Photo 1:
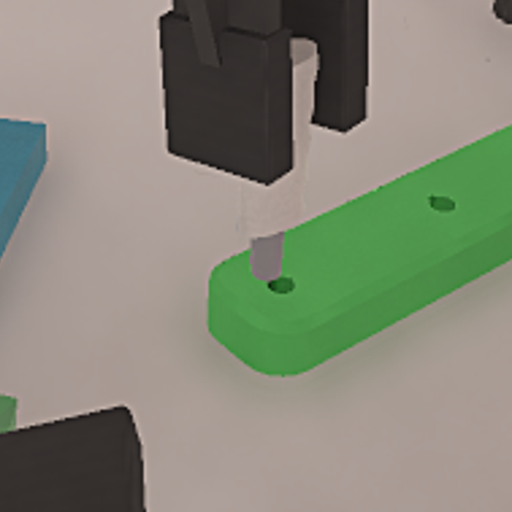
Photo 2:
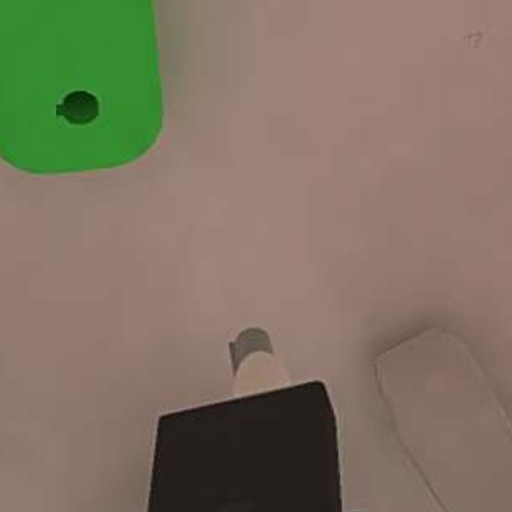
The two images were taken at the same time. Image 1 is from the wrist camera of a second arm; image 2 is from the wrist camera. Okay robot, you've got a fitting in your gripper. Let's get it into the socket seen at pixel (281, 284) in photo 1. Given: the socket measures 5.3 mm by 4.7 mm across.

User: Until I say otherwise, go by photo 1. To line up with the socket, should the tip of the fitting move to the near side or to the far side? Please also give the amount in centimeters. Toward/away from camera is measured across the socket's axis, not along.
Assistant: far side, 2.68 cm
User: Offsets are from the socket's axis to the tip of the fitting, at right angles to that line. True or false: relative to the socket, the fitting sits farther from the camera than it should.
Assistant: False
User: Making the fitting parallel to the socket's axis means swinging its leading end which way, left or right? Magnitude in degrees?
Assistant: 0°
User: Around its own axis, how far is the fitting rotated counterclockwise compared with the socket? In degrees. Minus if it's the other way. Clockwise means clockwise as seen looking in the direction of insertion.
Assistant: +4
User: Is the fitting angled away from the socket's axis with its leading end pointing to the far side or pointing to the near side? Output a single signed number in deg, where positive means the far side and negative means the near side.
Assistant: 0
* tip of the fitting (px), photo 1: (266, 272)
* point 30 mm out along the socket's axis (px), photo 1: (295, 134)
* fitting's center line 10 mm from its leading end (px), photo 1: (270, 215)
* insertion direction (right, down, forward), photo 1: [0.01, 0.82, 0.57]
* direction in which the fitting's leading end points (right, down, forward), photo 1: [0.02, 0.82, 0.58]
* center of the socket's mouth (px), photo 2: (80, 108)
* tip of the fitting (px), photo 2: (252, 341)
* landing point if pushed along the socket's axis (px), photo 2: (230, 235)
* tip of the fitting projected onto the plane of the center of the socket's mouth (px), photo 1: (255, 393)
